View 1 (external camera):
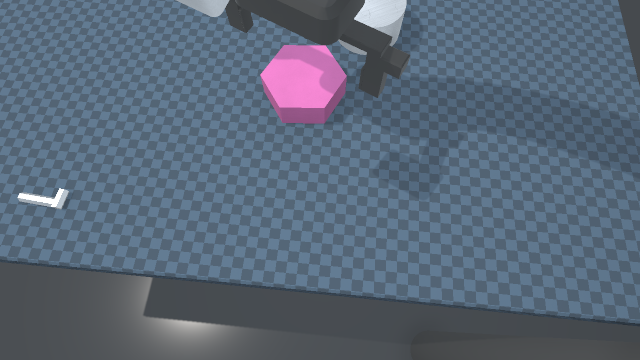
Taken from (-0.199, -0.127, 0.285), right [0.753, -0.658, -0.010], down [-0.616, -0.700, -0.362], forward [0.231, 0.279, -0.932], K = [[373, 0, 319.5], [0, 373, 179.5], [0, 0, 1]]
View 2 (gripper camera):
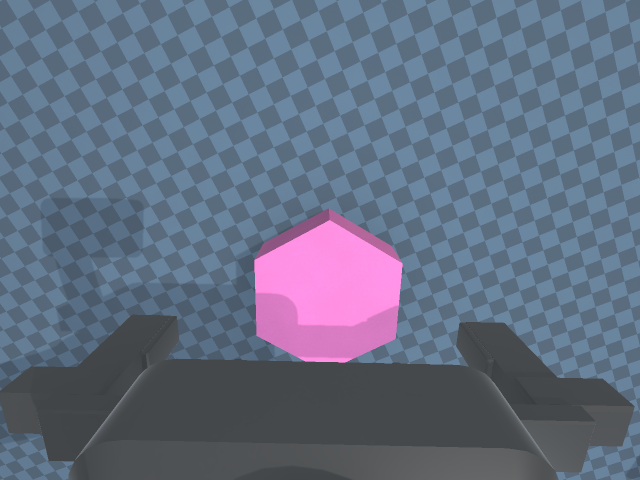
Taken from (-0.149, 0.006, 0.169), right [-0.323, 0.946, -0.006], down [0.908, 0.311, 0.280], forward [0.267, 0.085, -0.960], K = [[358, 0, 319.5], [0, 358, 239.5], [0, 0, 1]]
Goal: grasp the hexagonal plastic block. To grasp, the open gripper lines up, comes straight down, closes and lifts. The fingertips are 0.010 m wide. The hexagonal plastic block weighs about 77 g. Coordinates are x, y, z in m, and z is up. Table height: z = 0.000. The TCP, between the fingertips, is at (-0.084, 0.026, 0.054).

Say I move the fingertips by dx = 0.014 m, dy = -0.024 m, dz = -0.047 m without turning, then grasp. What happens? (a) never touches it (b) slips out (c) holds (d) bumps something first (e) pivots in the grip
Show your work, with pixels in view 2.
Open fingertips: (161, 287) and (365, 291)
Their height above the table: 0.007 m
Way in: a finger hits the hexagonal plastic block at (398, 298).
Answer: d

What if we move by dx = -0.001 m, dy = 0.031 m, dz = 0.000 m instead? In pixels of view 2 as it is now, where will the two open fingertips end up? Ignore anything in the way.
(262, 350) and (536, 356)

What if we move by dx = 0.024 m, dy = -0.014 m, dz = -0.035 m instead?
(166, 323) and (380, 328)
